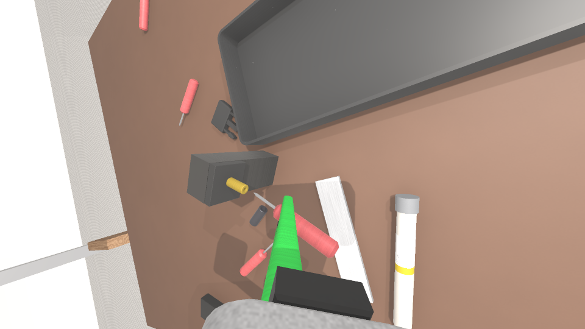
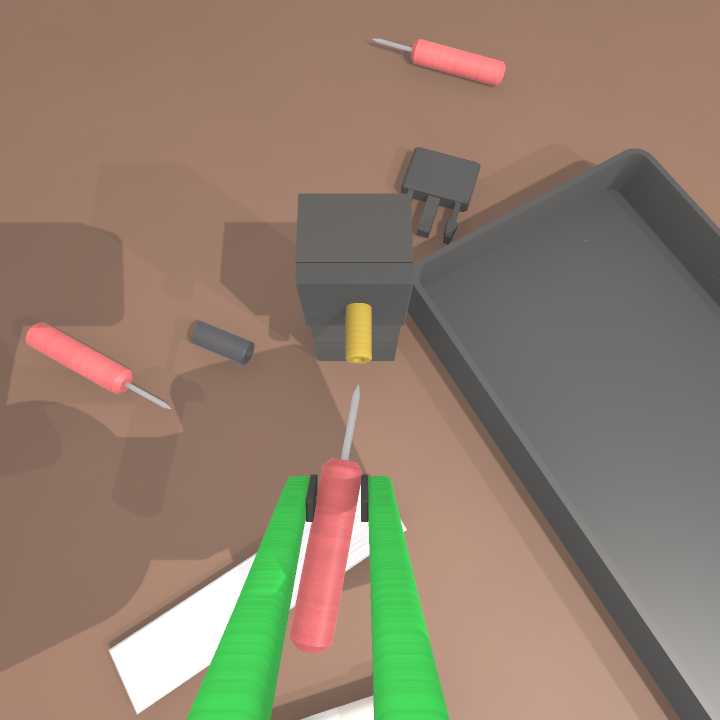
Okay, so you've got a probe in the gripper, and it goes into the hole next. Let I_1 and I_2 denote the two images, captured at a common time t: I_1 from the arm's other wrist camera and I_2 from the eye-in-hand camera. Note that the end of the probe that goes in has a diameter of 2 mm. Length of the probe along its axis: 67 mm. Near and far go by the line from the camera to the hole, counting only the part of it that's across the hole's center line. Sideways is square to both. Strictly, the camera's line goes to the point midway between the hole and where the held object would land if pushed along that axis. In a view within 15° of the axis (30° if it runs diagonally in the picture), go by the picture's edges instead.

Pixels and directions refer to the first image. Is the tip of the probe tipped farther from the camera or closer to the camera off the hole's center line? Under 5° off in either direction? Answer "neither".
closer
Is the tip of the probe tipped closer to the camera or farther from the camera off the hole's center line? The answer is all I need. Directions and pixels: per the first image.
closer
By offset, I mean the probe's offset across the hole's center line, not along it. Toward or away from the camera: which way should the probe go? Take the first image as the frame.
Toward the camera
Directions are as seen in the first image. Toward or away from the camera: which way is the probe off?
Away from the camera
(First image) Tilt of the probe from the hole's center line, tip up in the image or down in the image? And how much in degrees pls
8° up
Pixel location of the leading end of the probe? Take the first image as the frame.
[253, 192]
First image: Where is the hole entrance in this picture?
[245, 189]
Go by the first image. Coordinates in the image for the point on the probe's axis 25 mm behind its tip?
[280, 212]
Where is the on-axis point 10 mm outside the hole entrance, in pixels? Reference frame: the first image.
[255, 195]
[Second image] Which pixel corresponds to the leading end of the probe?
[358, 384]
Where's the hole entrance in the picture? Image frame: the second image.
[358, 360]
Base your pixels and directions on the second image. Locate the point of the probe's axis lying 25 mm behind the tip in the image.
[341, 475]
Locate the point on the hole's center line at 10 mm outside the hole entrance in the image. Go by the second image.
[358, 395]
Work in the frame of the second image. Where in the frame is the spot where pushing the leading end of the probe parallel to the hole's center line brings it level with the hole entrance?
[358, 362]
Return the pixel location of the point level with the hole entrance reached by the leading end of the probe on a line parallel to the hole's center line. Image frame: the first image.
[247, 189]
